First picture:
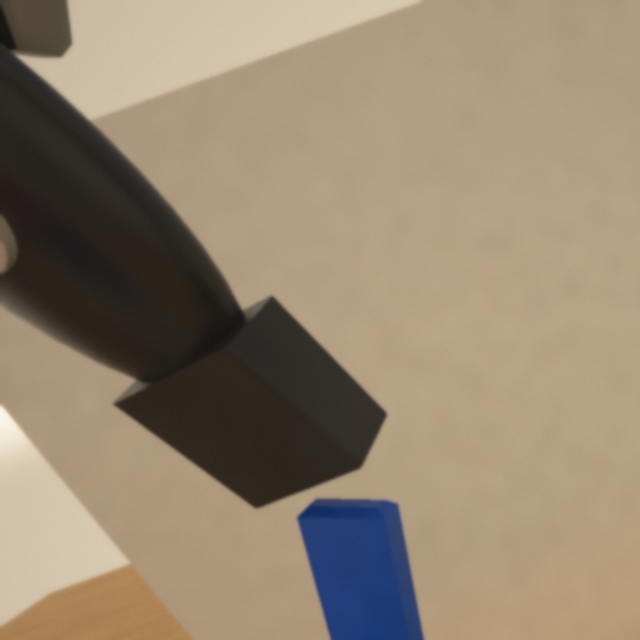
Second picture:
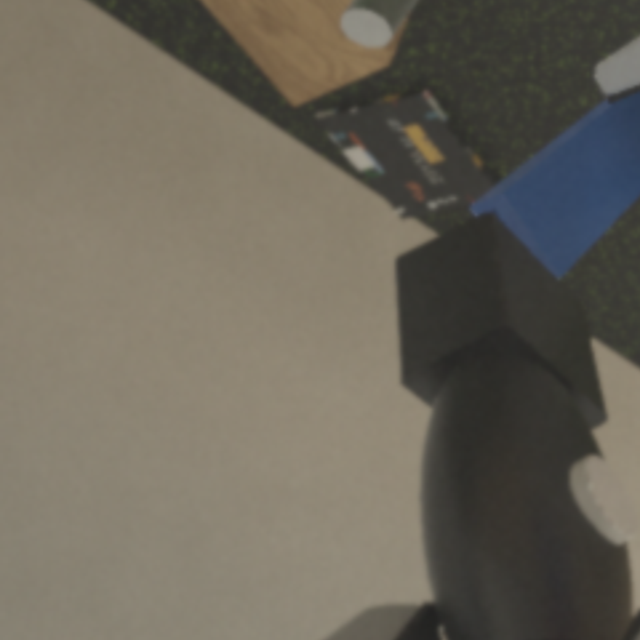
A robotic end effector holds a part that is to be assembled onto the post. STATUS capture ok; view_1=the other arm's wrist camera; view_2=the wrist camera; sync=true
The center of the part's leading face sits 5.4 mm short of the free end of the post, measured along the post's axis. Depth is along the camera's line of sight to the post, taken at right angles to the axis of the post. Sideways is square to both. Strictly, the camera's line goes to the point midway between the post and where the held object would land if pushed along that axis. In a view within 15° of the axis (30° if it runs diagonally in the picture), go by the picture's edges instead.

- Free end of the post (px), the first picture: (346,502)
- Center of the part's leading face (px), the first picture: (323,461)
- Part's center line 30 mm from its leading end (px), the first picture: (48,222)
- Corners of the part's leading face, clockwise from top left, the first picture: (290,454), (390,412), (362,469), (254,511)
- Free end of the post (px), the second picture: (510,246)
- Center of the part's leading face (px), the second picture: (494,283)
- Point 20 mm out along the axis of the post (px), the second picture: (400,346)
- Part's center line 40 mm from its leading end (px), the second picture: (541,617)
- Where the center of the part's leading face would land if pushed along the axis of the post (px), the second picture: (519,259)
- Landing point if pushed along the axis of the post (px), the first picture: (333,502)
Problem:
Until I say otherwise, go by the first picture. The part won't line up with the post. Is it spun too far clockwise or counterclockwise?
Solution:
It's spun 3° too far clockwise.
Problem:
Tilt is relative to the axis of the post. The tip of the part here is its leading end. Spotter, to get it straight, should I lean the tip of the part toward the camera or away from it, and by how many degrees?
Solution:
Toward the camera, 3°
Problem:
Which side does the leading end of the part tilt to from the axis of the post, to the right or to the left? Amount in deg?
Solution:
Right, 32°
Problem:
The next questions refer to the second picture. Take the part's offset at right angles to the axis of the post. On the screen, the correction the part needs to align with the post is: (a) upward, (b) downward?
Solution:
(a) upward
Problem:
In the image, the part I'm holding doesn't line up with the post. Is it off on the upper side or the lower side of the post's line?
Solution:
lower
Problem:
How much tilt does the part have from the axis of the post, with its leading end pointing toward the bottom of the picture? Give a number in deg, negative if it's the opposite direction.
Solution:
-30
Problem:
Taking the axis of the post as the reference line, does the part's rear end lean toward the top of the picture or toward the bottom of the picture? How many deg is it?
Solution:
Down, 30°
